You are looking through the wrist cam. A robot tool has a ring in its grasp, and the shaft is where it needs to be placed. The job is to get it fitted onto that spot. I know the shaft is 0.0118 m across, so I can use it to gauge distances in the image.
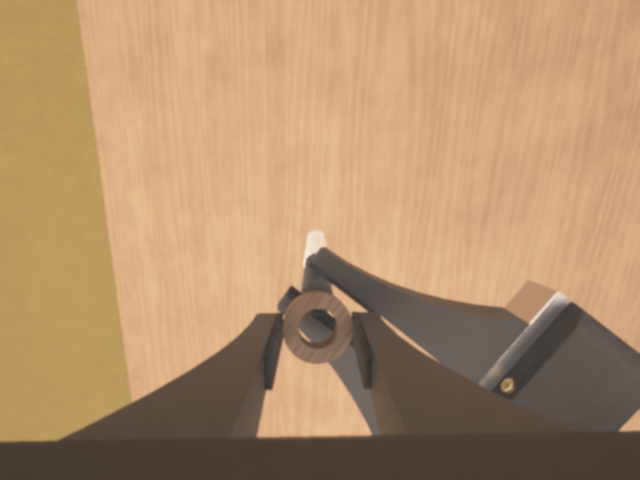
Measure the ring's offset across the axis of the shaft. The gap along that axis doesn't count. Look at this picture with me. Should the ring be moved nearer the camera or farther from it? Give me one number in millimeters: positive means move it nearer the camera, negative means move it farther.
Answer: +7.9 mm
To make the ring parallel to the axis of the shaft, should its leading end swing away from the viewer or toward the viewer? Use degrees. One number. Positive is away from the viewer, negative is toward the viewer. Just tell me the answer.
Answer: -9
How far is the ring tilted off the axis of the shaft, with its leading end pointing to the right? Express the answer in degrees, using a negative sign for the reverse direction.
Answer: -4
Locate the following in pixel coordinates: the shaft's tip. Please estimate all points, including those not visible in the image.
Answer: (316, 299)
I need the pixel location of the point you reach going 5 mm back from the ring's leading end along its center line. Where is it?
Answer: (317, 327)
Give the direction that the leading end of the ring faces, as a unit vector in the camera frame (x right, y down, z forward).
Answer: [-0.07, 0.01, 1.00]
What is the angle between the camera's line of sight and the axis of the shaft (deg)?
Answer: 18
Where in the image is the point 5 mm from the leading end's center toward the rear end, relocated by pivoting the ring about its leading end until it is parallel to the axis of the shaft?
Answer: (316, 329)
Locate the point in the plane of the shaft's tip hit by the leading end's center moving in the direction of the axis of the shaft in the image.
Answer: (316, 321)
